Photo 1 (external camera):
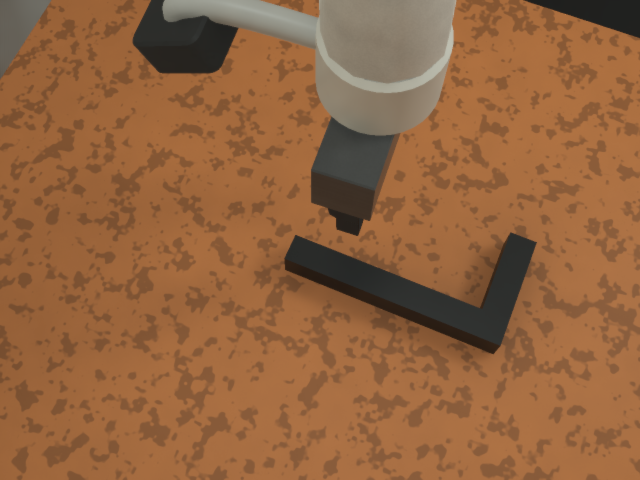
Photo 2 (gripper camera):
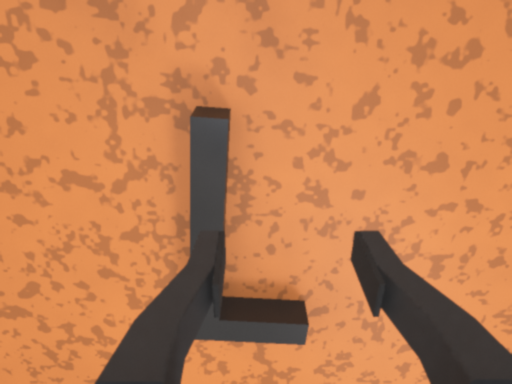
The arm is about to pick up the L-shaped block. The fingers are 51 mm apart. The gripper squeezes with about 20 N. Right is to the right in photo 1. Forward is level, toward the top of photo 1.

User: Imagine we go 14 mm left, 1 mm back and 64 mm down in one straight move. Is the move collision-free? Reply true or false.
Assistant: false
